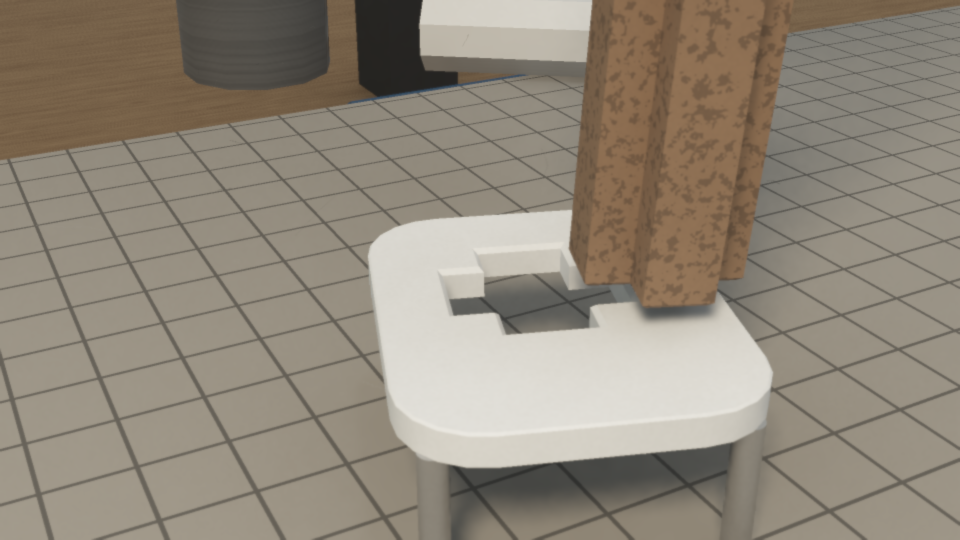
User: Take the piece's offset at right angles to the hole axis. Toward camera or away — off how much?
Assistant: 2.0 mm toward the camera.
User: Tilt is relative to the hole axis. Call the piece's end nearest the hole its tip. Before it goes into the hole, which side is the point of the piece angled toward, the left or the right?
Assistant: It's angled toward the left.
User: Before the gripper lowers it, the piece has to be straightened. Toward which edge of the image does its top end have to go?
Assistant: Left
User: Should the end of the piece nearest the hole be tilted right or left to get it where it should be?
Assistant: right
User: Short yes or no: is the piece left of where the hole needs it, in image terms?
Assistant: No
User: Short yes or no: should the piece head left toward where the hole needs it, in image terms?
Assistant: Yes
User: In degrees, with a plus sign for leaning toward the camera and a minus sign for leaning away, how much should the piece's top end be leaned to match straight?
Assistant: -2.2°
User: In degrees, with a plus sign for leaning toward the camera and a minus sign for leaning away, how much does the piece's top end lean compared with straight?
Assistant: +2.2°
